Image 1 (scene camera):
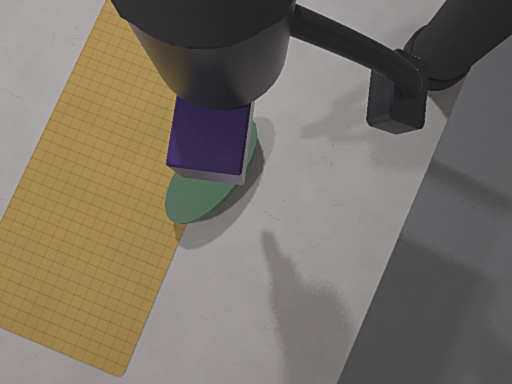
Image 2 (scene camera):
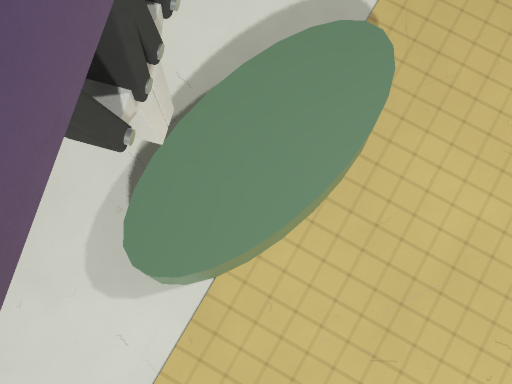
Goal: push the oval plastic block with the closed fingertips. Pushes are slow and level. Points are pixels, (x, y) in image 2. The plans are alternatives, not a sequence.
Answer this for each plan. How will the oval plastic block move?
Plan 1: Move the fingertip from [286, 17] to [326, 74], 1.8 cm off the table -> It slides, and turns clockwise by about 15° (seen from above).
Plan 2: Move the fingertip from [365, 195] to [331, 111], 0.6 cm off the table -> It slides, and turns counterclockwise by about 25° (seen from above).
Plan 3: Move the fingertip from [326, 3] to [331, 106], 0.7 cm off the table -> It slides, and turns clockwise by about 15° (seen from above).
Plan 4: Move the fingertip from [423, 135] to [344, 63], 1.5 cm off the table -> It slides, and turns counterclockwise by about 20° (seen from above).
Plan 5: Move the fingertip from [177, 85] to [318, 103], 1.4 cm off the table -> It slides, and turns clockwise by about 30° (seen from above).
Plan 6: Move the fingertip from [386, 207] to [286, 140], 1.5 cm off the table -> It slides, and turns counterclockwise by about 20° (seen from above).
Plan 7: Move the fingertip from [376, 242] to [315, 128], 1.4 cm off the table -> It slides, and turns counterclockwise by about 25° (seen from above).
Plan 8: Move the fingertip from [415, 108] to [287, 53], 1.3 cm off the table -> It slides, and turns counterclockwise by about 30° (seen from above).
